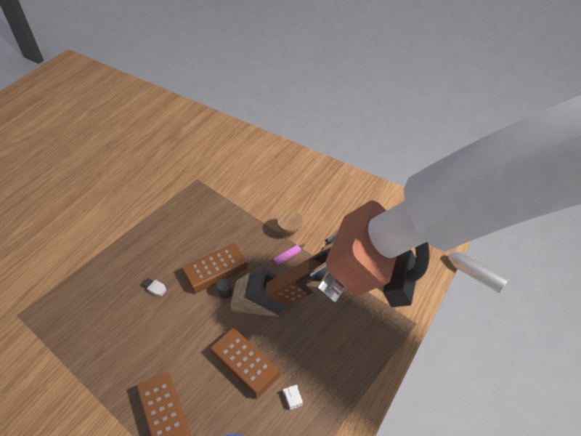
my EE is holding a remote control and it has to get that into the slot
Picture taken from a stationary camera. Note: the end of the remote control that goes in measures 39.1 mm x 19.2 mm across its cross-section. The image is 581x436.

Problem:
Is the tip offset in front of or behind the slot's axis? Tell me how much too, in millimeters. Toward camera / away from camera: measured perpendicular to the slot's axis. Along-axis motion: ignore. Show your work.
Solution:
Tip at (278, 293), slot at (277, 286)
Gap along the axis ≈ 5.7 mm
Pushed straight in, it lands at (275, 295)
Its miss has a component of 6.1 px toward the viewer
Scale that way ≈ 0.57 px/mm
Offset = 6.1 / 0.57 = 10.7 mm
So: In front, 10.7 mm
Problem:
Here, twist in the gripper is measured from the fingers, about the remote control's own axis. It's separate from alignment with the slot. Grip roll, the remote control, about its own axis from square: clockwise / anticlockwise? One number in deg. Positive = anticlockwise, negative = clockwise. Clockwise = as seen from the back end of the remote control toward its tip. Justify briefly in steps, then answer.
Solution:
Across its tip, its midline runs from (278, 300) to (279, 287)
Square in the fingers, that would run from (275, 299) to (281, 288)
So it's rolled about 20° anticlockwise
So: 20
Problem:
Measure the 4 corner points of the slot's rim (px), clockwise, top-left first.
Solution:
(266, 272), (291, 286), (289, 300), (263, 286)
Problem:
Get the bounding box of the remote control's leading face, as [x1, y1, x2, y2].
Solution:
[265, 281, 291, 305]
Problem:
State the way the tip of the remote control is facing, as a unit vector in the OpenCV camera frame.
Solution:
[-0.63, 0.43, 0.65]
